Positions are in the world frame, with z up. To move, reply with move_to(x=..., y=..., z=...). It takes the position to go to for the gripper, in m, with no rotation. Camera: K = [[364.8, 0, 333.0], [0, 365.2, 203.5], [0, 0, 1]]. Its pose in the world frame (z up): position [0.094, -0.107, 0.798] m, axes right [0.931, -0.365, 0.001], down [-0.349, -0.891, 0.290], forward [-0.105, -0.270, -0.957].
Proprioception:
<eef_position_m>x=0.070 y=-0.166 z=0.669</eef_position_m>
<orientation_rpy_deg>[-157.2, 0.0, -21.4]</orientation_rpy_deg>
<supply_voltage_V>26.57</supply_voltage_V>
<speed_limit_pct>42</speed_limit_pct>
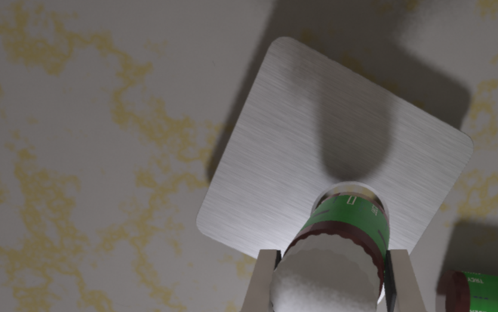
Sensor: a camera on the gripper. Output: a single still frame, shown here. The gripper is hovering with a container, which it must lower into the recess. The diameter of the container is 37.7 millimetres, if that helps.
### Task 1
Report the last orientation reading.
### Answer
[-157.2, 0.0, -21.4]
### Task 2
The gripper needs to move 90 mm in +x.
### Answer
move_to(x=0.160, y=-0.166, z=0.669)
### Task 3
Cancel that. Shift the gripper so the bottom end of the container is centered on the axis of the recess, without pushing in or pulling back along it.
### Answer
move_to(x=0.069, y=-0.172, z=0.669)
